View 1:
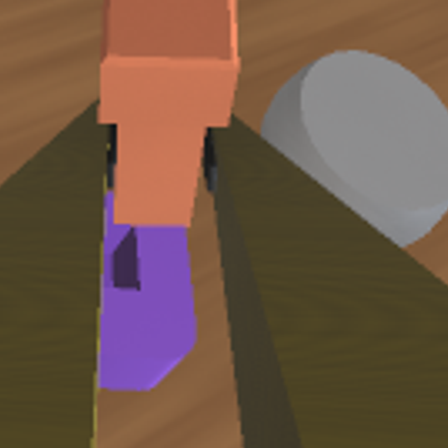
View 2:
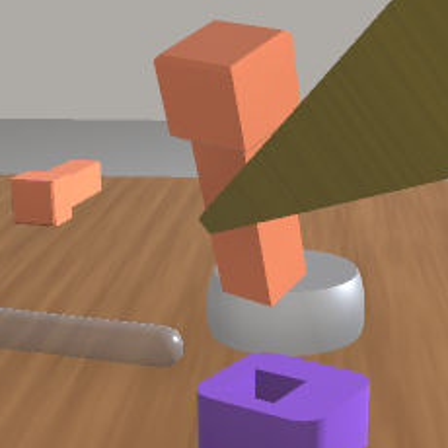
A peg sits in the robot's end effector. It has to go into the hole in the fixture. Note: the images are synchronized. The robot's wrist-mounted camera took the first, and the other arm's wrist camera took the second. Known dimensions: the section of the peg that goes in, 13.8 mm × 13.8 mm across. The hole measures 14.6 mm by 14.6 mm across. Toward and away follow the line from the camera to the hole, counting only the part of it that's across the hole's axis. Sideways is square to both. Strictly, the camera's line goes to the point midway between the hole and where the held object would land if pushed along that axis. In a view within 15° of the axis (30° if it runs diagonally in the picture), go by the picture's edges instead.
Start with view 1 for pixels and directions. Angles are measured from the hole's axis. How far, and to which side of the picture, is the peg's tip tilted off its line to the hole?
14° to the right

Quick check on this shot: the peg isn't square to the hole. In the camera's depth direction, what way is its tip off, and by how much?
Away from the camera, 13°
